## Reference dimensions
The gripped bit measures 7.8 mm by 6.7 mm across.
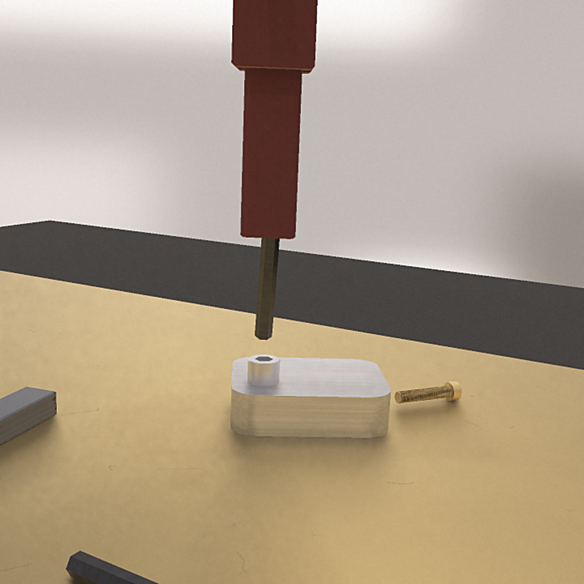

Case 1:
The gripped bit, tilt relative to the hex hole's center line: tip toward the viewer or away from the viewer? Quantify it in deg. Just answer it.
8.6° away

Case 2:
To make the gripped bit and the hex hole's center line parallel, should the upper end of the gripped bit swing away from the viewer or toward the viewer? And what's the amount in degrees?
8.6° away

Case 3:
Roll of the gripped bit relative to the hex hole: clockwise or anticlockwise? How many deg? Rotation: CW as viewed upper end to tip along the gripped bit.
2.7° clockwise

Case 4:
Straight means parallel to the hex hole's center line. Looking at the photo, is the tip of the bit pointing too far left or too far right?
It's pointing too far left.

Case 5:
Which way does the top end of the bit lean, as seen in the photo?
Right
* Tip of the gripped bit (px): (263, 337)
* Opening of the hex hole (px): (264, 358)
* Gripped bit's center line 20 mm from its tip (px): (266, 295)
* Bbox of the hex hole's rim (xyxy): [255, 356, 272, 361]
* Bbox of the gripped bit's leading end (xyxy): [256, 334, 270, 340]
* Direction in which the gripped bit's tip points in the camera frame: [-0.08, 0.93, 0.36]
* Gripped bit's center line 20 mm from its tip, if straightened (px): (264, 292)
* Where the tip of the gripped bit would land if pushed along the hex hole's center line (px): (262, 360)
